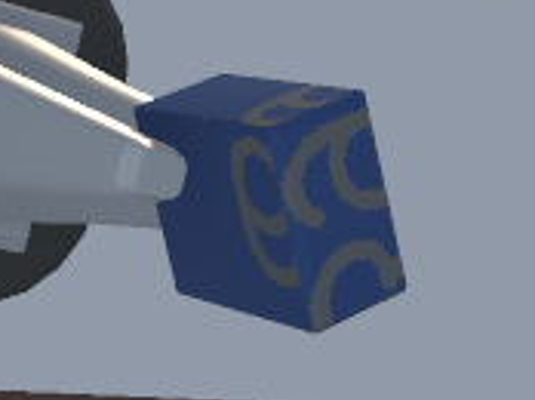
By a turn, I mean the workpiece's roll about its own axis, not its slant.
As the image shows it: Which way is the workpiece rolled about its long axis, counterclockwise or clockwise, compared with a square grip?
Counterclockwise

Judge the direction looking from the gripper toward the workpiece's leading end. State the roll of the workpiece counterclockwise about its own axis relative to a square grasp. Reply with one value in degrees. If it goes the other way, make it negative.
-31

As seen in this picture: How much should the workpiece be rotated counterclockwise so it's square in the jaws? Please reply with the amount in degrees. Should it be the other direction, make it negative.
-31

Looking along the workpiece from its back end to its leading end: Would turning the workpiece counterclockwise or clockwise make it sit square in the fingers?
Counterclockwise
